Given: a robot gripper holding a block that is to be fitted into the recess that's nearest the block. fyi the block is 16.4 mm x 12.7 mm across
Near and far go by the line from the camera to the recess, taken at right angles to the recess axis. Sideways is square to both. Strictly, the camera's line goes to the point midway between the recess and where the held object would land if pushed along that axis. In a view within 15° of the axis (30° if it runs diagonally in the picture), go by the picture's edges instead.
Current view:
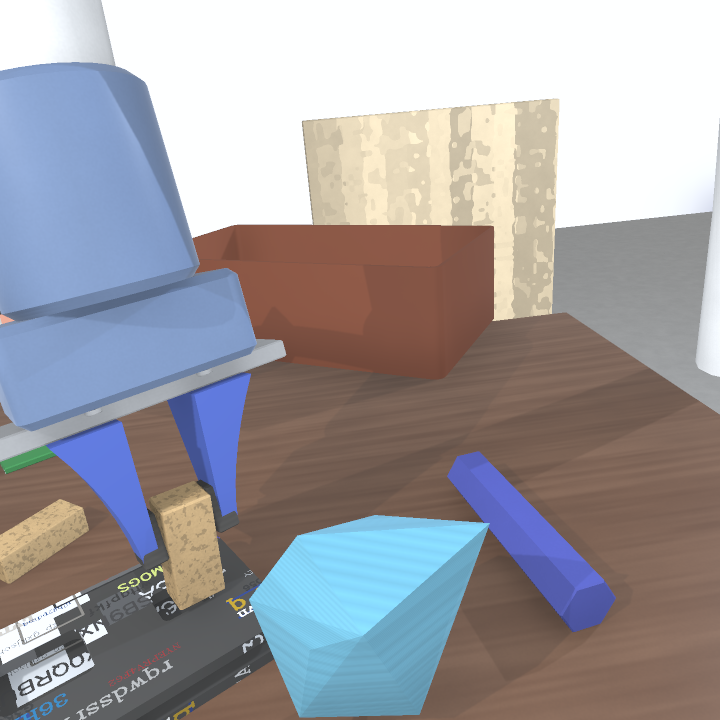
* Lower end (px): [196, 590]
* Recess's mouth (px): [183, 595]
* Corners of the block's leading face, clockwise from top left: [169, 592], [209, 572], [223, 589], [182, 610]
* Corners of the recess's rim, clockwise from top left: [148, 597], [199, 571], [218, 594], [165, 623]
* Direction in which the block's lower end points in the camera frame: [0.05, 0.93, 0.35]
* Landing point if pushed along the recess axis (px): [197, 595]
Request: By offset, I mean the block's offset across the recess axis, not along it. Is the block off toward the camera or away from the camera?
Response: toward the camera
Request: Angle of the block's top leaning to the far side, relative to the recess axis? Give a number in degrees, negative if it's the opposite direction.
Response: +1
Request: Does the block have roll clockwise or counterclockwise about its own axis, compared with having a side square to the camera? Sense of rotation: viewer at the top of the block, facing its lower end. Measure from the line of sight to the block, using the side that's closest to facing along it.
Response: Counterclockwise
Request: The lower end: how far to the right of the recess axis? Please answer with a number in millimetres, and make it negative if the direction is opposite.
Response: +4.5
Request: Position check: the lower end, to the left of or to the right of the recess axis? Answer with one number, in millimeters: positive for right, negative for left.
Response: +4.5
